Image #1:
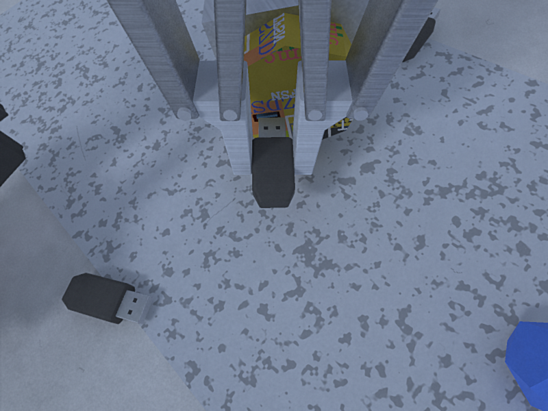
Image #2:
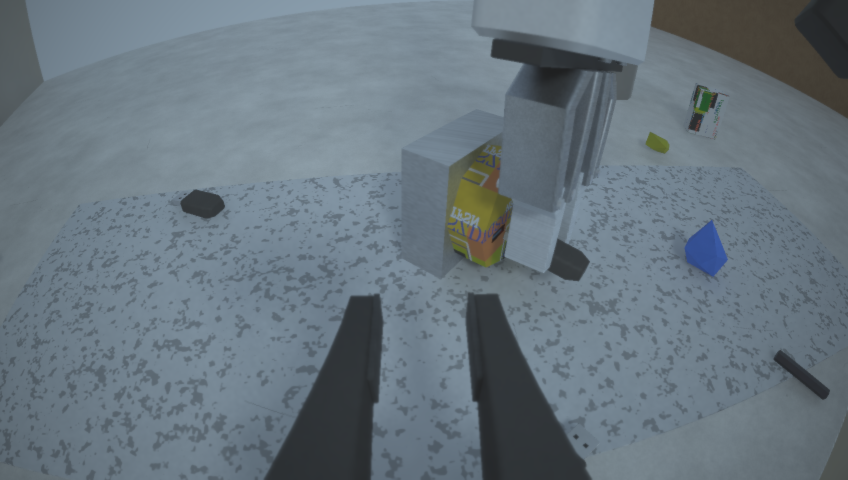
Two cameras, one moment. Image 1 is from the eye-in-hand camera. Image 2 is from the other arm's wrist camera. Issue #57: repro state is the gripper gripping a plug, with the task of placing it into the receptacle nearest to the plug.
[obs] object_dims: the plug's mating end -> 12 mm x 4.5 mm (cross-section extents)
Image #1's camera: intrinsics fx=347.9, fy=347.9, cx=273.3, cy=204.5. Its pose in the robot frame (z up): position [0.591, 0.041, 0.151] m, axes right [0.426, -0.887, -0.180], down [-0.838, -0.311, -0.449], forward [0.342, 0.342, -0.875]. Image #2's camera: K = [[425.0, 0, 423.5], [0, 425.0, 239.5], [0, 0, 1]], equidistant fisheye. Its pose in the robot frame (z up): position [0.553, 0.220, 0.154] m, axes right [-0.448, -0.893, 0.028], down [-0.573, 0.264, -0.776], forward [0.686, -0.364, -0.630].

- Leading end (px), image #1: (271, 120)
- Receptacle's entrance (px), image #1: (266, 116)
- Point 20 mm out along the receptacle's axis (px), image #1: (266, 152)
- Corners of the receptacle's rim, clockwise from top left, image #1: (251, 114), (279, 111), (281, 118), (254, 122)
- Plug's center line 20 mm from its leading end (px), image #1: (272, 158)
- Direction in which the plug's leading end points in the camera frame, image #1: [-0.02, -0.92, 0.39]
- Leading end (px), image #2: (508, 230)
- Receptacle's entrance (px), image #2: (498, 233)
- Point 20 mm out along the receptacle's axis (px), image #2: (534, 249)
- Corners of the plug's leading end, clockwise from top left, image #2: (505, 231), (515, 223), (512, 230), (502, 238)
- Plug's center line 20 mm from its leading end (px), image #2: (544, 249)
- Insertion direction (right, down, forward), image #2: [-0.80, -0.40, 0.45]
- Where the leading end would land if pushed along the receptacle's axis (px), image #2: (501, 227)
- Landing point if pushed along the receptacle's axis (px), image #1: (271, 113)
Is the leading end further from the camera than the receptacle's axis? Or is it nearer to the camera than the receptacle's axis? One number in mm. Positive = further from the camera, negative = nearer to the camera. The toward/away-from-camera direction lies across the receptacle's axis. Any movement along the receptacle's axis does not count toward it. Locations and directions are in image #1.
-2
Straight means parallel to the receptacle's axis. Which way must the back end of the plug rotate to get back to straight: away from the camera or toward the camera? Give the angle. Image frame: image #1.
Toward the camera, 4°
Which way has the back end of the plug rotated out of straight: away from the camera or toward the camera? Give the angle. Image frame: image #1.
Away from the camera, 4°
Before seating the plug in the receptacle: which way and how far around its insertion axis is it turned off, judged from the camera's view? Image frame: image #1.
clockwise 10°
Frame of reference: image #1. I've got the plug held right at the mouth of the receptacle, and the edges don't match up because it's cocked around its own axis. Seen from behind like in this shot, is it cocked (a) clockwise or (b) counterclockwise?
a
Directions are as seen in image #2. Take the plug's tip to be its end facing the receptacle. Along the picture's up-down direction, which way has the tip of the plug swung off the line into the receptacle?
Upward
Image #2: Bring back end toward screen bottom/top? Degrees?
Toward screen top, 3°
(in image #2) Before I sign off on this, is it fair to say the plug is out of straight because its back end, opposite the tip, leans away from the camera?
Yes
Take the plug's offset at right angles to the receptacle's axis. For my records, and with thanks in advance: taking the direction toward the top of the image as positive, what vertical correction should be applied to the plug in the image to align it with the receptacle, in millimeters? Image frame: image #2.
-3 mm
